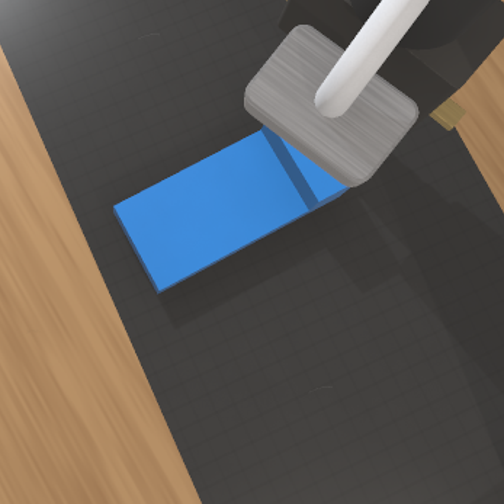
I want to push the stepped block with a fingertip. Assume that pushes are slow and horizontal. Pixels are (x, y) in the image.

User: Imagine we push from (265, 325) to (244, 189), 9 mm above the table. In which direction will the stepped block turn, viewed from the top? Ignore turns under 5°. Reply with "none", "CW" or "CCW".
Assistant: none
